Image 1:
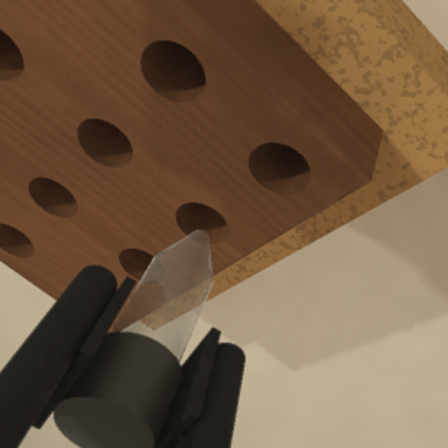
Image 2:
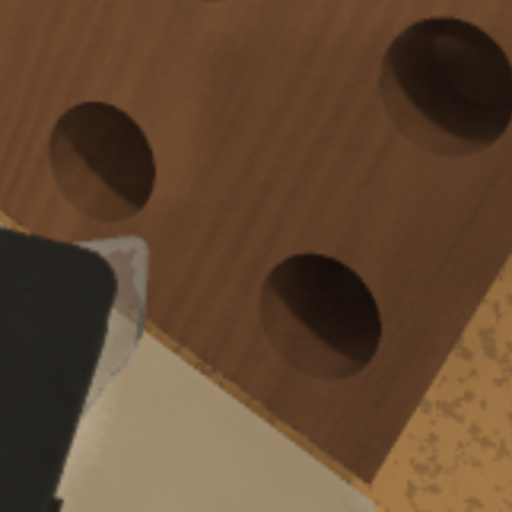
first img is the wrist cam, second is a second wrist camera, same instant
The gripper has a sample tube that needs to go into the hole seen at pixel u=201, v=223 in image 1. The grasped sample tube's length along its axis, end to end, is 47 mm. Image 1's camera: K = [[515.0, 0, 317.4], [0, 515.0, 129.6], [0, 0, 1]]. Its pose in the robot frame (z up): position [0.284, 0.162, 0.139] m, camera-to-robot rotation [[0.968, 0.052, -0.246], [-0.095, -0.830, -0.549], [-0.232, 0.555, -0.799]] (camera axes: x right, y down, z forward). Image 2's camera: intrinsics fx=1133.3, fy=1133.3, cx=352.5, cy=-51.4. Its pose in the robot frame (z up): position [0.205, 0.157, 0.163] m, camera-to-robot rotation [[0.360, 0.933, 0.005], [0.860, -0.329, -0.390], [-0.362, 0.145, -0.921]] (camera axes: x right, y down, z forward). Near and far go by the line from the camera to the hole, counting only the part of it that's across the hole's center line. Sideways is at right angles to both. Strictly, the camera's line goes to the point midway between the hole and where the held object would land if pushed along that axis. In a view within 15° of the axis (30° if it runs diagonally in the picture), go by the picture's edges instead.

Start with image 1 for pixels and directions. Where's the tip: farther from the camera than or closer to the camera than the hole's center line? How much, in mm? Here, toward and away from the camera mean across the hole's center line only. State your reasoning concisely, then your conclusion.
Image 1: tip at (201, 235), hole at (201, 223)
Image 2: tip at (134, 250), hole at (101, 162)
Let g be the gap along the axis, d the offset away from image 1's camera, and s the offset to the right in image 1
s ≈ 1.3 mm
In image 1 it looks 2.4 mm out along the axis: 0.78 g + 0.62 d = 2.4
In image 2 it looks 10.3 mm across the axis (down is positive): -0.67 d + 0.74 s = 10.3
Solving: g = 14.2 mm, d = -13.9 mm
So: closer, 13.9 mm

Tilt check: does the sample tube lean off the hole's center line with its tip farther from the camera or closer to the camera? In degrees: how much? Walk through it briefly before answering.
If it were straight, the sample tube would be seen about 53° from end-on
It's seen about 46° from end-on
Its rear end leans 53 - 46 = 7° closer to the camera, so its tip points farther from the camera
So: farther, 7°

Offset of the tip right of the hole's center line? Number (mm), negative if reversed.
1.3

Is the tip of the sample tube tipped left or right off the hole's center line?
left

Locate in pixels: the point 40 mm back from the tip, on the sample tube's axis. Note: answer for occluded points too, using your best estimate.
(123, 389)

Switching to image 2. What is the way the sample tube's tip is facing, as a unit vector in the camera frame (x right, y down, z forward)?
[0.25, -0.21, 0.94]

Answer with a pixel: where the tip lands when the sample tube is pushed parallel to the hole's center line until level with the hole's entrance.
(195, 206)

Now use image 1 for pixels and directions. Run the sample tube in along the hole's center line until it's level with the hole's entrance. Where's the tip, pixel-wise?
(223, 196)
